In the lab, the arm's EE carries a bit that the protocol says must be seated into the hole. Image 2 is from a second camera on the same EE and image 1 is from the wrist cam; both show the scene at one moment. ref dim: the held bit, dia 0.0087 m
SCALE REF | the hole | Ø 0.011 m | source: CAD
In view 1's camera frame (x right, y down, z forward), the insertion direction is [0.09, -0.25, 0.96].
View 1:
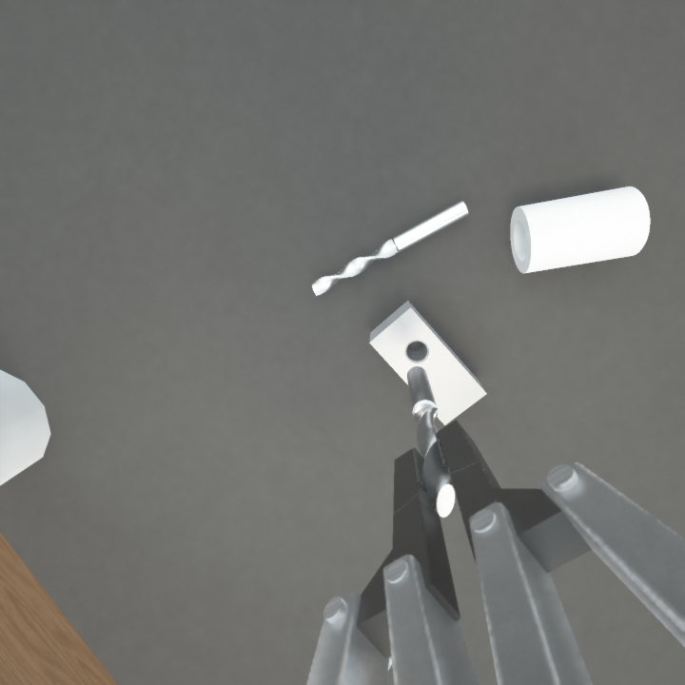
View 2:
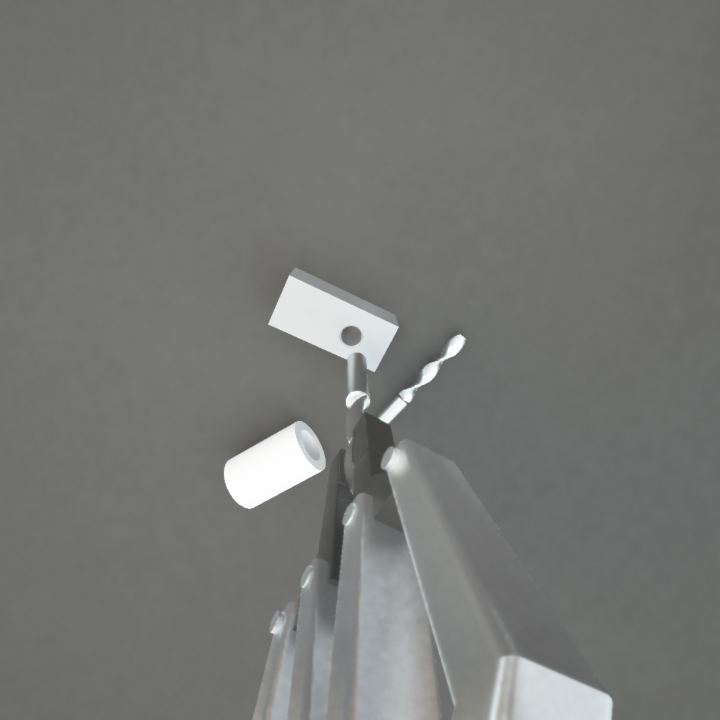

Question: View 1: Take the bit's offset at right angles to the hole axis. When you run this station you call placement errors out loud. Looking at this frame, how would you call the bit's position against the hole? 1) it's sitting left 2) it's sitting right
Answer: 1
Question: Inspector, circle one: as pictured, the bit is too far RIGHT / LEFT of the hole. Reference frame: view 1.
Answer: Left
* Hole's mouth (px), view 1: (417, 351)
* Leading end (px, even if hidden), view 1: (416, 375)
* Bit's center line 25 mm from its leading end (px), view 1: (421, 395)
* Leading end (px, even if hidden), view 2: (356, 360)
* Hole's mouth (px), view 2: (351, 336)
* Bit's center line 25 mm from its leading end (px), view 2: (357, 384)
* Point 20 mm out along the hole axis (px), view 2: (350, 349)
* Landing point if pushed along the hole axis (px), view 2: (356, 334)
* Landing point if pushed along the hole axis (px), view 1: (411, 351)
